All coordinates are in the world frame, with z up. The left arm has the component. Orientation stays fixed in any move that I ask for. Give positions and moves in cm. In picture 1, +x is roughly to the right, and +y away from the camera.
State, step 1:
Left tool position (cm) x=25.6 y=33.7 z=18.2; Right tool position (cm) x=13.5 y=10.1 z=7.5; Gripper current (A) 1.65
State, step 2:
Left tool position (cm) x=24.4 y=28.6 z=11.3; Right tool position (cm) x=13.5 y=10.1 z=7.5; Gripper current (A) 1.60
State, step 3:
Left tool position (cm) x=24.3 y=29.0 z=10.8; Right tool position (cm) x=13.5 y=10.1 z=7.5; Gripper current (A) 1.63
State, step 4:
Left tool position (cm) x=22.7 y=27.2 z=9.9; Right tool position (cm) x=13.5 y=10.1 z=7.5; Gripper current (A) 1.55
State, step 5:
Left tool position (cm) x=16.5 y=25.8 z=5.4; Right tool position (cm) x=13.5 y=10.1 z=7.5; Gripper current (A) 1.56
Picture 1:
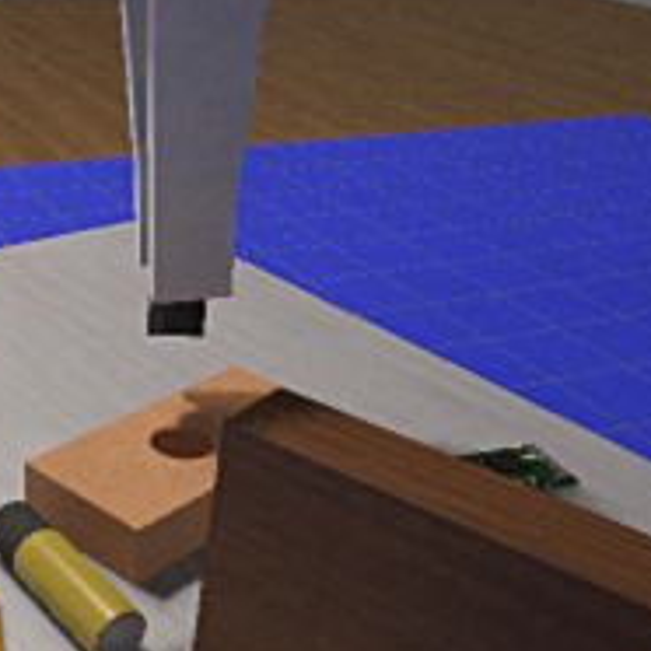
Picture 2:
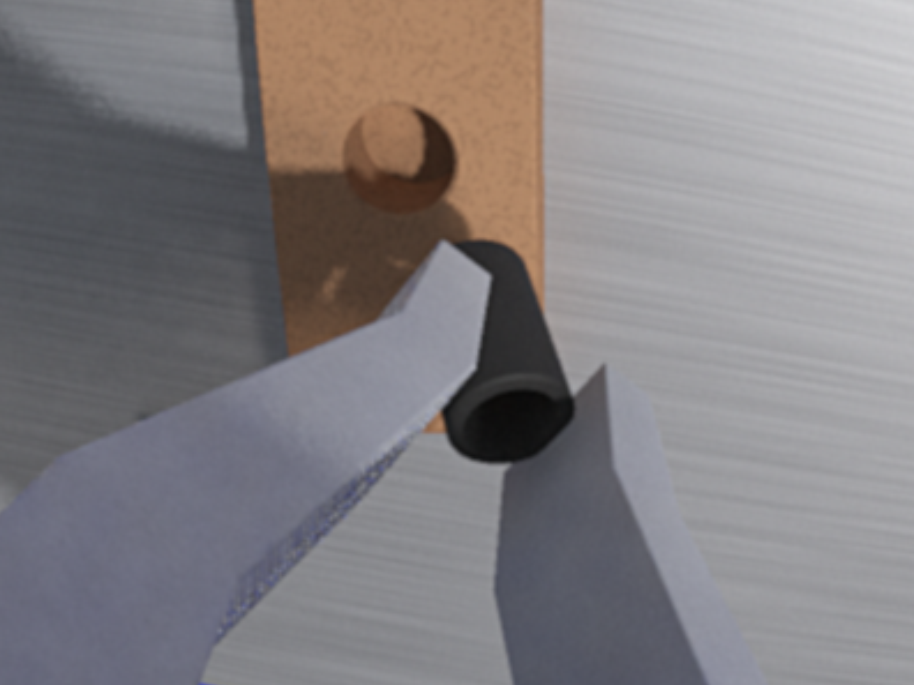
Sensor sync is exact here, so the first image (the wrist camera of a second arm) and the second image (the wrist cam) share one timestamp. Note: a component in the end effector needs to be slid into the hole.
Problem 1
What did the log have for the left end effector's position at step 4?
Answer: x=22.7 y=27.2 z=9.9
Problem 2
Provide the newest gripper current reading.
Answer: 1.56 A
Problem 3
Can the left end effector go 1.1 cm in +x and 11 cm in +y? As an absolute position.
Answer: x=17.6 y=36.8 z=5.4
